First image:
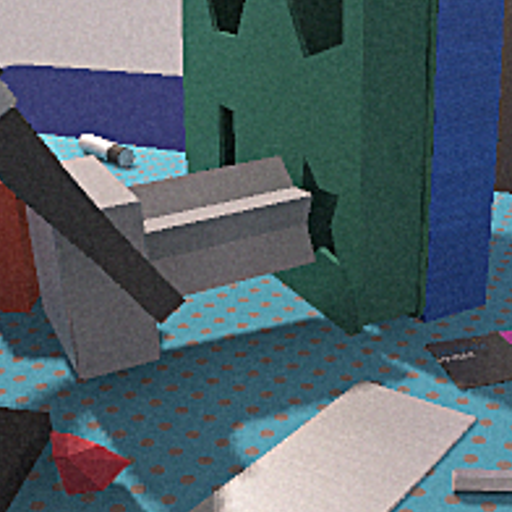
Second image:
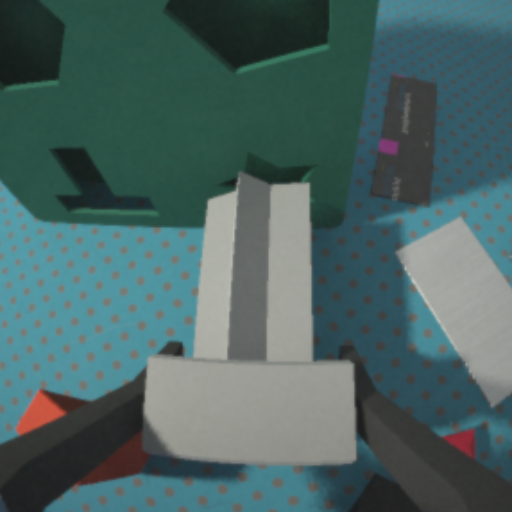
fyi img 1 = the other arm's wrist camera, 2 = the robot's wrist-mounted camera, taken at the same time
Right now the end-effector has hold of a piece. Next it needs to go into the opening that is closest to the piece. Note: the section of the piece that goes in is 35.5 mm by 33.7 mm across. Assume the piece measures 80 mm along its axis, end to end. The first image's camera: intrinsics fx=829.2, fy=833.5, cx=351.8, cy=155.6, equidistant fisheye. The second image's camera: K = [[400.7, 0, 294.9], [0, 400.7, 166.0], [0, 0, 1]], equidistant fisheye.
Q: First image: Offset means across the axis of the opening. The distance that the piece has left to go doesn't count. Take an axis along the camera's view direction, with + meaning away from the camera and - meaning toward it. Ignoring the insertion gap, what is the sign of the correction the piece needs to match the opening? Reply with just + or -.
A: -
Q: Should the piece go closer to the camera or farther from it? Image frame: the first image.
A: Closer
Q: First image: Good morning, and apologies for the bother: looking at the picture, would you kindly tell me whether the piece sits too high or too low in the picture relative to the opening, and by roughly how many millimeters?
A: Too high, by 2 mm
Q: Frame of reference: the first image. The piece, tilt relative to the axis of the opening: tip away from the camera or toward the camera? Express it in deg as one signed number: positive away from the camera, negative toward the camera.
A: -1
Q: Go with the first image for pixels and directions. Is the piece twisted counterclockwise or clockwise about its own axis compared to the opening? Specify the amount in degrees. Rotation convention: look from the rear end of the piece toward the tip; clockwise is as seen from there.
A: Clockwise, 1°
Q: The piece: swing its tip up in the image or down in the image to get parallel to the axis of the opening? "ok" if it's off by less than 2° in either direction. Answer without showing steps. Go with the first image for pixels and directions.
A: Down
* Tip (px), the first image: [291, 213]
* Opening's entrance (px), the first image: [313, 216]
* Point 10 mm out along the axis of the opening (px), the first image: [286, 221]
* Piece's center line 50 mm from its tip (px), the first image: [142, 248]
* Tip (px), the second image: [263, 200]
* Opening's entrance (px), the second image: [271, 185]
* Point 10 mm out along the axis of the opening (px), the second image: [270, 210]
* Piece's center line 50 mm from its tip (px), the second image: [257, 352]
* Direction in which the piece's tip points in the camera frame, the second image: [0.00, -0.83, 0.56]
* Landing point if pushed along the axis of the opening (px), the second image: [263, 182]
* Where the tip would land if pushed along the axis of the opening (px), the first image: [310, 209]
